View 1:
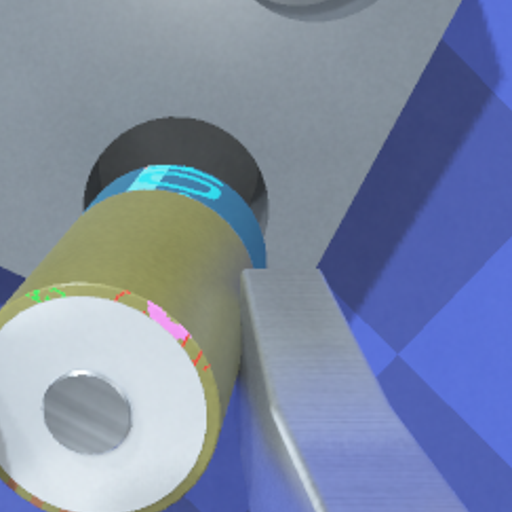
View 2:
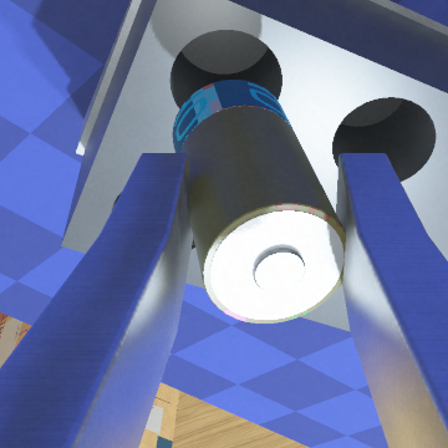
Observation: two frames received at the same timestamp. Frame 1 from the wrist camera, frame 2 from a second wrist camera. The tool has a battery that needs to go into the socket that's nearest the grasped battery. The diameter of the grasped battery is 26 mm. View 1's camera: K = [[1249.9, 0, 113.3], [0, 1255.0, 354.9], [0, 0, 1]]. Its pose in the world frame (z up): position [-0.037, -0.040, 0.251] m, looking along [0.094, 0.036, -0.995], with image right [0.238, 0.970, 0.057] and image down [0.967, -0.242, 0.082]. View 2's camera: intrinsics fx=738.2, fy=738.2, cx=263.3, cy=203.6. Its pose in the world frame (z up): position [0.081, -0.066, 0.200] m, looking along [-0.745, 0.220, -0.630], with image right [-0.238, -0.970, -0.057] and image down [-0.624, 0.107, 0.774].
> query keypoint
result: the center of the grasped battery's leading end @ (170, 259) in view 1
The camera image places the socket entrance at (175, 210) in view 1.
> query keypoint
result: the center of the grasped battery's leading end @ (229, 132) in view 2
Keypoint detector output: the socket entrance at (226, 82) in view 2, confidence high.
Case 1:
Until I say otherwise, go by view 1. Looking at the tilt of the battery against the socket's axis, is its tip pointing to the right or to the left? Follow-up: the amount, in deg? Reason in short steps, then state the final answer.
Tip at (170, 259)
50 mm back along its center line: (88, 409)
If it were straight, that would be at (159, 393)
The difference has a component of 71.4 px to the left
At about 10.21 px/mm, that's 71.4 / 10.21 = 7.0 mm
Its back end leans asin(7.0 / 50) = 8° that way, so its tip points to the right
So: 8 degrees right
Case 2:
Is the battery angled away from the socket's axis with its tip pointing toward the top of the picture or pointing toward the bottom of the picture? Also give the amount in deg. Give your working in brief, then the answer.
Tip at (170, 259)
50 mm back along its center line: (88, 409)
If it were straight, that would be at (159, 393)
The difference has a component of 19.7 px toward the bottom of the picture
At about 9.55 px/mm, that's 19.7 / 9.55 = 2.1 mm
Its back end leans asin(2.1 / 50) = 2° that way, so its tip points toward the top of the picture
So: 2 degrees up
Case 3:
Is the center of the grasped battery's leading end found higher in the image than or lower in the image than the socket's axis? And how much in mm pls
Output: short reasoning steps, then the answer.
Tip at (170, 259), socket at (175, 210)
Gap along the axis ≈ 25.9 mm
Pushed straight in, it lands at (174, 215)
Its miss has a component of 4.8 px toward the bottom of the picture
Scale that way ≈ 6.38 px/mm
Offset = 4.8 / 6.38 = 0.8 mm
So: 0.8 mm lower
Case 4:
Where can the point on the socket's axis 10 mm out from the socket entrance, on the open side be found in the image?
(174, 225)
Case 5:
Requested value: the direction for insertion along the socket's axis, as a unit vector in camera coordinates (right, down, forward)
[0.06, -0.33, 0.94]
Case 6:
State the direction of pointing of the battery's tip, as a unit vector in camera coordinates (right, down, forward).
[0.20, -0.36, 0.91]
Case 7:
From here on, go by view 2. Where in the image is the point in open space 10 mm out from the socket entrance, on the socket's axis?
(227, 101)
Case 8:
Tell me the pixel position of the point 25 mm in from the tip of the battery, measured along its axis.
(250, 190)
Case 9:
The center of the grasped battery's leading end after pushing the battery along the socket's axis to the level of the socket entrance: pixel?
(227, 80)
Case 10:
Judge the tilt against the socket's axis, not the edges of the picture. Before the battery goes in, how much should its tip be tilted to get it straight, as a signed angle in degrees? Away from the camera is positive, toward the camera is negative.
-2°
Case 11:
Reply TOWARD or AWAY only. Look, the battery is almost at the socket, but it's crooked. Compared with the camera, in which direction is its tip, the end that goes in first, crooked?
AWAY
